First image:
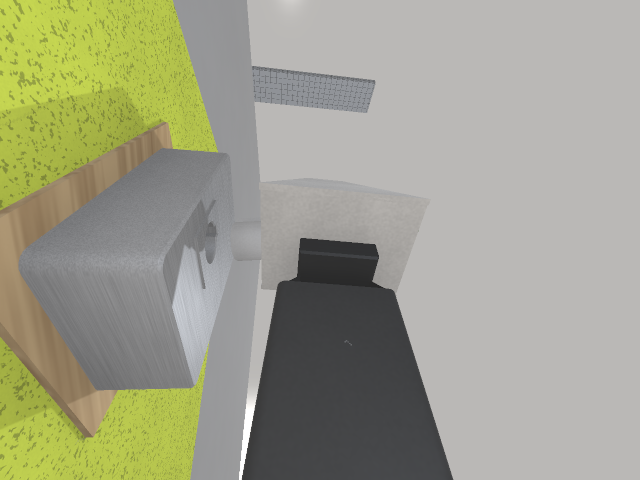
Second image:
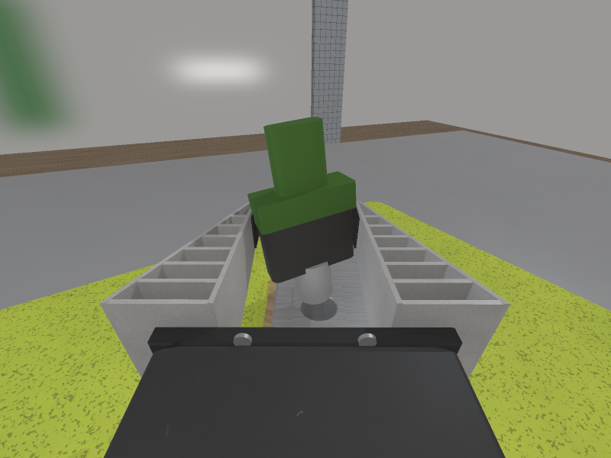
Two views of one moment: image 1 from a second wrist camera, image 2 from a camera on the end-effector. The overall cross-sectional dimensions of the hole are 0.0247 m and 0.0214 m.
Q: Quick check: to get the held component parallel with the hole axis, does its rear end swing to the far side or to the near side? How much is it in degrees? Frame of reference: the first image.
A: far side, 4°

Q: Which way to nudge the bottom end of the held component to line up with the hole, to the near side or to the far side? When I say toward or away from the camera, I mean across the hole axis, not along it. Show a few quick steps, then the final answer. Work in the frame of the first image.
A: The first image: leading end at (235, 241), hole at (211, 242)
The second image: leading end at (314, 292), hole at (318, 306)
Let g be the gap along the axis, d the offset away from the first image's camera, and s the offset downward in the first image
s ≈ -1.0 mm
In the first image it looks 11.7 mm out along the axis: 0.97 g + 0.25 d = 11.7
In the second image it looks -2.5 mm across the axis (right is positive): 0.52 d + 0.85 s = -2.5
Solving: g = 12.9 mm, d = -3.2 mm
Final answer: far side

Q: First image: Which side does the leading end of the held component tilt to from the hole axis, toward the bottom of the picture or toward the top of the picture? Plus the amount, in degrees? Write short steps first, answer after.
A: Leading end at (235, 241)
10 mm back along its center line: (255, 240)
If it were straight, that would be at (255, 242)
The difference has a component of 1.7 px toward the top of the picture
At about 1.91 px/mm, that's 1.7 / 1.91 = 0.9 mm
Its rear end leans asin(0.9 / 10) = 5° that way, so its leading end points toward the bottom of the picture
Final answer: down, 5°

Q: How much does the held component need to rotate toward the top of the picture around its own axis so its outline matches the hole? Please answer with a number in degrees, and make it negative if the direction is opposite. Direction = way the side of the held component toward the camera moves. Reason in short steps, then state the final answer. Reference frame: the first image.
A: Across its leading end, its midline runs from (233, 260) to (237, 224)
Matched to the hole, that would run from (231, 254) to (239, 230)
So it's rolled about 23° toward the bottom of the picture
Final answer: 23
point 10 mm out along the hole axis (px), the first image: (230, 243)
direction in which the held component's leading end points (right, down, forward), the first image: [-1.00, 0.05, -0.06]
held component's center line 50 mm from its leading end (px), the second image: (304, 214)
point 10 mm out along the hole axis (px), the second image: (319, 293)
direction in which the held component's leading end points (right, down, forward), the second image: [0.11, 0.87, 0.49]
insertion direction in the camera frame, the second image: [0.00, 0.87, 0.49]
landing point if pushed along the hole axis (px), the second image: (314, 309)
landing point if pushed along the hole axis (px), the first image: (209, 240)

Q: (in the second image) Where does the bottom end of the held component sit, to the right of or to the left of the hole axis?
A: left

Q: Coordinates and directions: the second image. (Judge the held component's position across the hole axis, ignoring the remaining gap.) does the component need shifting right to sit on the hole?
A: yes
